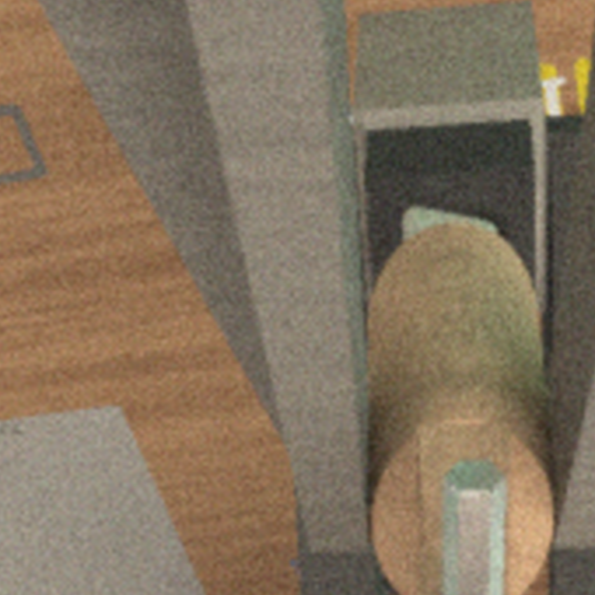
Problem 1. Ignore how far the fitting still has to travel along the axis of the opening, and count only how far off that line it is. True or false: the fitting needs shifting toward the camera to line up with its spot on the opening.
False
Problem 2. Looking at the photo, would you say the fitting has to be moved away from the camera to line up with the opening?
Yes
